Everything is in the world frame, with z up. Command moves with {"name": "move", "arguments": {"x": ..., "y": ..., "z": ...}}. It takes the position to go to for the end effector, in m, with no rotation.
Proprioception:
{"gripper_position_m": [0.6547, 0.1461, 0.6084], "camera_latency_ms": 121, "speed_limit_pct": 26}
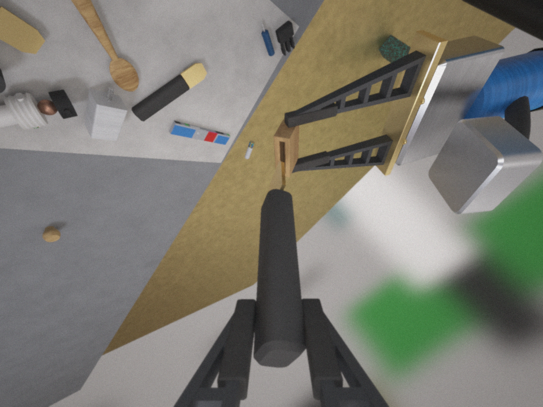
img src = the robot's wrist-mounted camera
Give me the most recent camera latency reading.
121 ms
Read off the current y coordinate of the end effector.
0.1461 m
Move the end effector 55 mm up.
{"name": "move", "arguments": {"x": 0.6547, "y": 0.1461, "z": 0.6634}}
